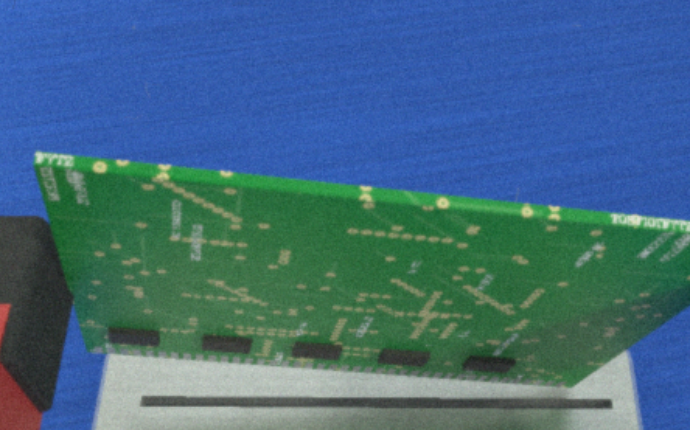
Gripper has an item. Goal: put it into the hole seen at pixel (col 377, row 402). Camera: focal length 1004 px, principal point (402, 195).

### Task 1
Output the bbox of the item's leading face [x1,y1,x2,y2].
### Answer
[99, 344, 560, 387]
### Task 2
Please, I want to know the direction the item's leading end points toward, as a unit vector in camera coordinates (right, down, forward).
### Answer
[-0.20, 0.41, 0.89]
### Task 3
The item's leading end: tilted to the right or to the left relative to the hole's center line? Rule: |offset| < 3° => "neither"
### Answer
Left
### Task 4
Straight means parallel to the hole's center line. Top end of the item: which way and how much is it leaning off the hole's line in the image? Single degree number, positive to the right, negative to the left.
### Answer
10°
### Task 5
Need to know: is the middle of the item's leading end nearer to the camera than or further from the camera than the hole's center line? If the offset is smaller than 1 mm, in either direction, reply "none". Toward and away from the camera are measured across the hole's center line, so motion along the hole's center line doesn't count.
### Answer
Further
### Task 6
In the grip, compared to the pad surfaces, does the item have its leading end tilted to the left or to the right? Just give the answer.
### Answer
Left
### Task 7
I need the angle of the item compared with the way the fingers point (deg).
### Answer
82°
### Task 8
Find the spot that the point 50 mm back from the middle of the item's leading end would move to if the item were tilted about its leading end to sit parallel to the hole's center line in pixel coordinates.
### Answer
(326, 191)
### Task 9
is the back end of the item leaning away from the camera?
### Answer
no
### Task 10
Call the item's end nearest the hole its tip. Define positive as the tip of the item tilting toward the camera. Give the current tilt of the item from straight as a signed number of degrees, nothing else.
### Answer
-12
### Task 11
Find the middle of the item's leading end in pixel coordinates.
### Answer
(339, 366)
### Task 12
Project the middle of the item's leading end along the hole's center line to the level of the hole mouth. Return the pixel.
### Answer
(341, 390)
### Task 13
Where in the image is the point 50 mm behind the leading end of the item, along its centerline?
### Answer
(396, 263)
